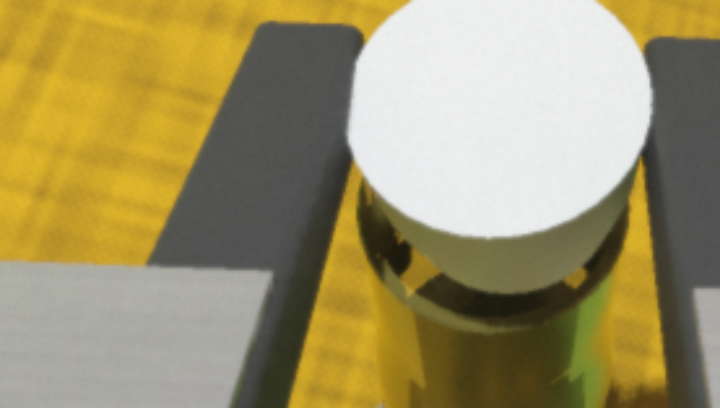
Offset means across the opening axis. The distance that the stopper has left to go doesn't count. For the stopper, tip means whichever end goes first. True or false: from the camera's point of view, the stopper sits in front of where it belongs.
True
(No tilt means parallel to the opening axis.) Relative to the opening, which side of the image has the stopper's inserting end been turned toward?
Right
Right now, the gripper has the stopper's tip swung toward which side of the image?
Right
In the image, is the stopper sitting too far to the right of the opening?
Yes
